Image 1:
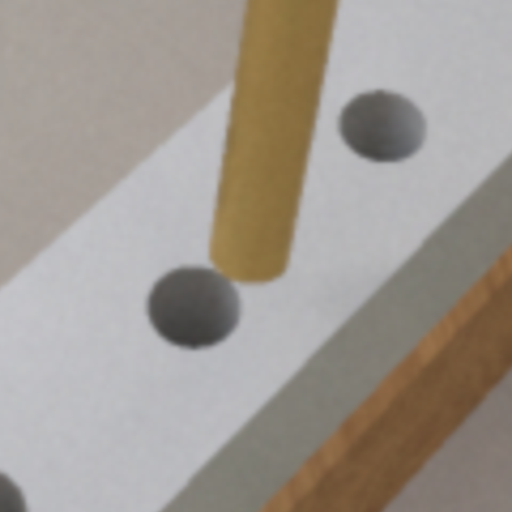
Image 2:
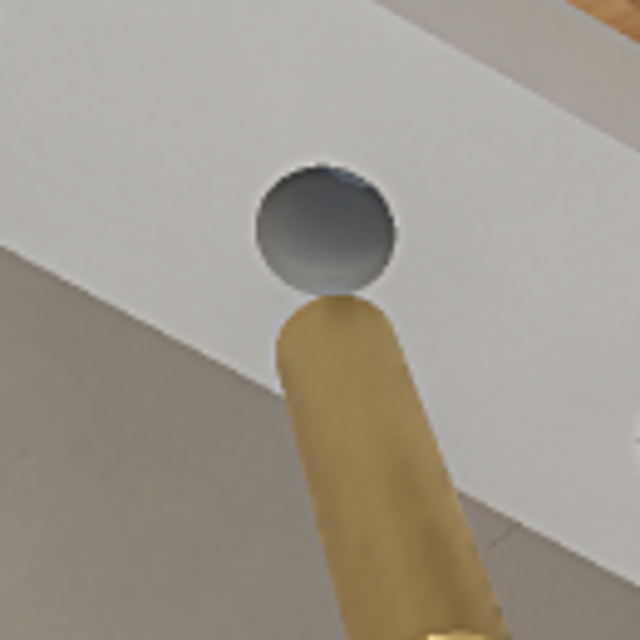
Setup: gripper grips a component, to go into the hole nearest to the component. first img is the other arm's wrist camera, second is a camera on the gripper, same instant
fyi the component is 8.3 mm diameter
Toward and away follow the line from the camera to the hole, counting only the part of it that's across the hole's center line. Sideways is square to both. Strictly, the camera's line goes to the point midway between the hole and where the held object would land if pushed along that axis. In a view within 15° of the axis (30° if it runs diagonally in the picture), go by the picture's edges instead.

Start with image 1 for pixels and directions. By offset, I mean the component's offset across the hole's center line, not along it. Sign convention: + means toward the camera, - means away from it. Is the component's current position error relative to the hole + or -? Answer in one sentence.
The error is -.
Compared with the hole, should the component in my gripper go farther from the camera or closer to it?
It should go closer to the camera.
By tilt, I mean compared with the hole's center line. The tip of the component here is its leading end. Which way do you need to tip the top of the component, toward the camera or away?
toward
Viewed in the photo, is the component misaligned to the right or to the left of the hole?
Right
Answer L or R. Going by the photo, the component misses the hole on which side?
R
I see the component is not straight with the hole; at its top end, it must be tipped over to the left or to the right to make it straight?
It must be tipped to the left.
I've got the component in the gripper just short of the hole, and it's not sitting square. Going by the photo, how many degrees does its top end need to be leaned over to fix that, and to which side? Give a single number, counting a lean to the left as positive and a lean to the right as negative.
4.9°
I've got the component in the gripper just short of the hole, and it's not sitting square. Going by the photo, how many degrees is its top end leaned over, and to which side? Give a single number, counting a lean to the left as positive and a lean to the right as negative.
-4.9°
